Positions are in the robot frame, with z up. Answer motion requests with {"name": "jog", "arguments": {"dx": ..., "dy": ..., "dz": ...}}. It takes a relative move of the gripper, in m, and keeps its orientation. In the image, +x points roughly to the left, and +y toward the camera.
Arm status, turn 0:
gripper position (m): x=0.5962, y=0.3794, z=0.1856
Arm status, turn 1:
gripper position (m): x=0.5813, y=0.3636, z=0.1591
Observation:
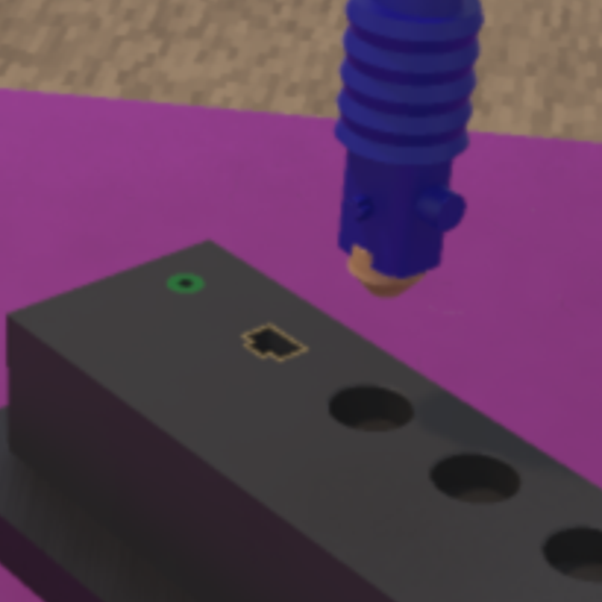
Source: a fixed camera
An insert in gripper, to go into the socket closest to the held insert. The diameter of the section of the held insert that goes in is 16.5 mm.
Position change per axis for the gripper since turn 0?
x=-0.0149, y=-0.0158, z=-0.0265

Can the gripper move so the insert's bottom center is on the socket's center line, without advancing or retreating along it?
{"name": "jog", "arguments": {"dx": 0.0011, "dy": 0.0017, "dz": 0.0000}}

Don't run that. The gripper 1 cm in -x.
{"name": "jog", "arguments": {"dx": -0.0100, "dy": 0.0000, "dz": 0.0000}}
